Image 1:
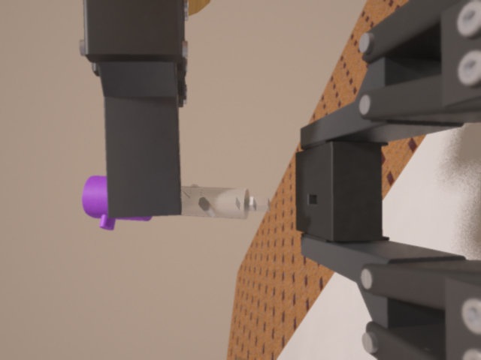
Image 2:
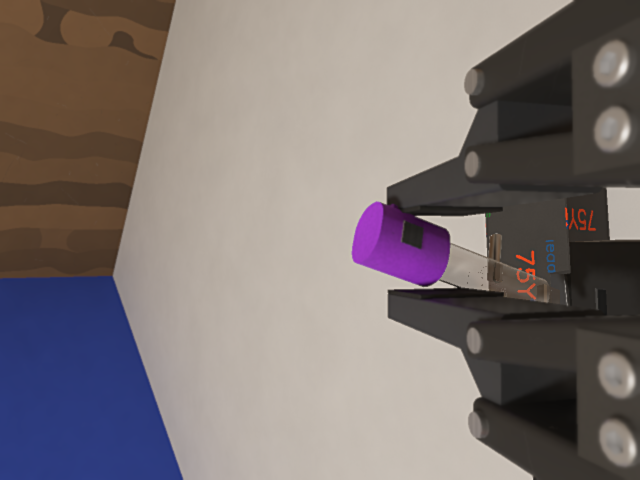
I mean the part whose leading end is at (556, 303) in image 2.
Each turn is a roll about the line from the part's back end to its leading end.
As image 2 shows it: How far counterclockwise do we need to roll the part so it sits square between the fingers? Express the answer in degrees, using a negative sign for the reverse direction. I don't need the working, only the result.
-17
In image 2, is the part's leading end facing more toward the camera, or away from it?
Away
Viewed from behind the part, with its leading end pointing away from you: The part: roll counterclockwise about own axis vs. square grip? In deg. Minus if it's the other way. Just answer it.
17
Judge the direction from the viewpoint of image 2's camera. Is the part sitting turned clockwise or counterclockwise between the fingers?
Counterclockwise
